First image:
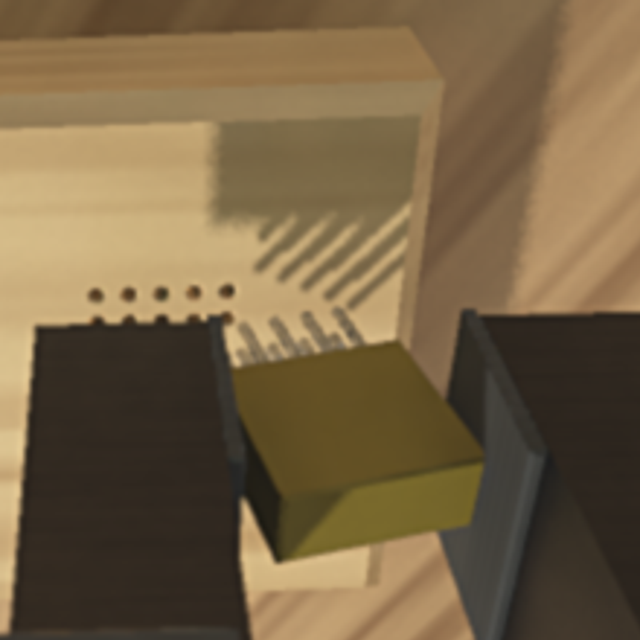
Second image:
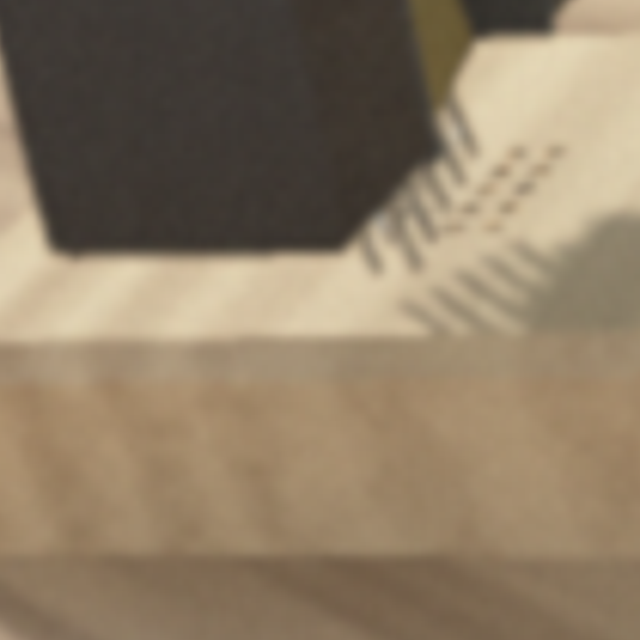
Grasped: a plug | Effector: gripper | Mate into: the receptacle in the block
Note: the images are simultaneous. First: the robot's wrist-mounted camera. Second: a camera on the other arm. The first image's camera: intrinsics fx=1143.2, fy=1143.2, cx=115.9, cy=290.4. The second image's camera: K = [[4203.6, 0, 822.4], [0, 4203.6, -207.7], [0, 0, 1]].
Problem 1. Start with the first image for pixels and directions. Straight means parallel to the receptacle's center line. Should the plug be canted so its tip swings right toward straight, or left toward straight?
Right
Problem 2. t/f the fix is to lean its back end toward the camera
true
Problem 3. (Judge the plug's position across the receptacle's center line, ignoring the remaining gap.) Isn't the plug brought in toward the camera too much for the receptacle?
No
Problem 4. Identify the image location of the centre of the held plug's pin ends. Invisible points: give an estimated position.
(273, 334)
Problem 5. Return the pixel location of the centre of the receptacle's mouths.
(162, 307)
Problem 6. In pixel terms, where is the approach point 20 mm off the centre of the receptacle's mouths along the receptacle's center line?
(177, 480)
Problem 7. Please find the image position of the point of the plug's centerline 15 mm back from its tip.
(353, 466)
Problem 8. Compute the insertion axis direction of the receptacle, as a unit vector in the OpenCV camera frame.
[-0.01, -0.54, 0.84]
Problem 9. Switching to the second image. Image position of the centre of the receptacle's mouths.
(505, 188)
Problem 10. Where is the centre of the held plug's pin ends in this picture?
(426, 212)
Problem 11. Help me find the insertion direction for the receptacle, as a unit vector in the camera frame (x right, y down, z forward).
[0.17, 0.93, 0.32]
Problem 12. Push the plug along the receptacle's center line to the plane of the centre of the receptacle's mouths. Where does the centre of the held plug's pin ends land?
(435, 252)
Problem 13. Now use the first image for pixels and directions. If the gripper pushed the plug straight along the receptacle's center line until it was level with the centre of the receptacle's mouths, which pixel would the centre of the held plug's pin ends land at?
(269, 315)
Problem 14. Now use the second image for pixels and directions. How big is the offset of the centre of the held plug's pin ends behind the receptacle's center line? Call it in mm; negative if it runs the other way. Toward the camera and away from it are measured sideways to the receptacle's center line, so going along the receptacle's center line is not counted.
-7
